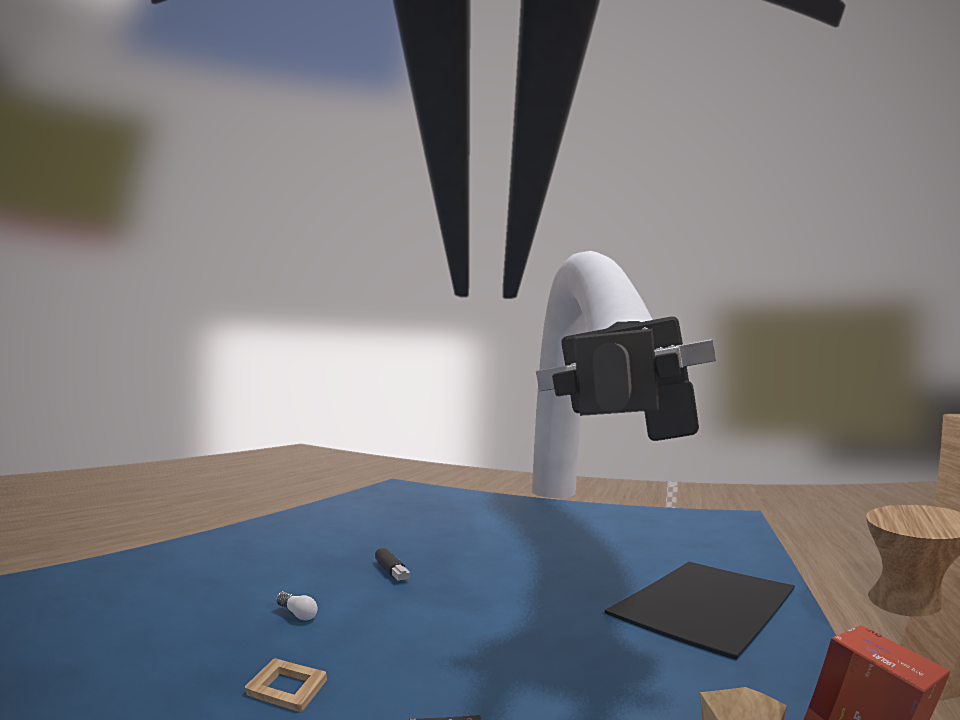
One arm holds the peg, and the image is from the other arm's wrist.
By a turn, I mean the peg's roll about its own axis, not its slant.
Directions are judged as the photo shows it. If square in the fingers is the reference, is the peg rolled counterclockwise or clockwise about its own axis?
Clockwise
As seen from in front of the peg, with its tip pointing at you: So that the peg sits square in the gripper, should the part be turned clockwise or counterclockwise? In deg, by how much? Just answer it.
5° counterclockwise
